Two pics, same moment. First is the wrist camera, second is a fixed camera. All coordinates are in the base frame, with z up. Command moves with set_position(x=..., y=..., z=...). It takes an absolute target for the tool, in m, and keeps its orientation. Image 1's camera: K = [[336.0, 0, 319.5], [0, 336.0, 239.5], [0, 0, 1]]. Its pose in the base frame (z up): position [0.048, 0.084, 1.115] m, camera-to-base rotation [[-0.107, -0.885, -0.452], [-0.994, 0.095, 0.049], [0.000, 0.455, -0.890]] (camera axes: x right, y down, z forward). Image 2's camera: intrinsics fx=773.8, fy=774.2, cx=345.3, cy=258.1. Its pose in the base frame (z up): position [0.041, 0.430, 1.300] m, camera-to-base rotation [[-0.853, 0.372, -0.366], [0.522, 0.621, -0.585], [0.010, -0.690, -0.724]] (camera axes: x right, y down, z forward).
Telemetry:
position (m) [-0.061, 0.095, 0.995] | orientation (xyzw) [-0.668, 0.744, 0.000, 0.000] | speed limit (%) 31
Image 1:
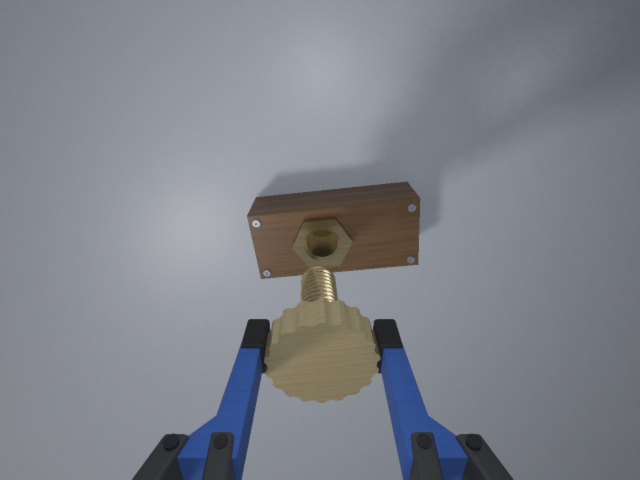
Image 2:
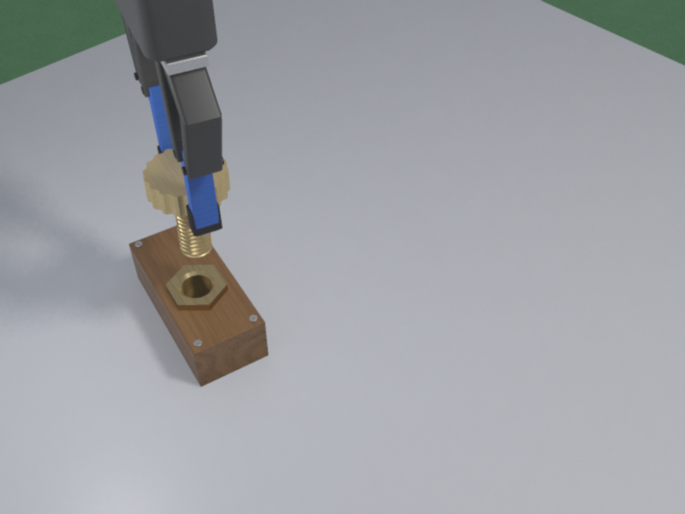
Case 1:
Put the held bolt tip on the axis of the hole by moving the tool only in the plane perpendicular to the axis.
set_position(x=-0.057, y=0.092, z=0.995)
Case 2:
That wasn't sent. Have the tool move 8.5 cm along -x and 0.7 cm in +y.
set_position(x=-0.146, y=0.102, z=0.995)
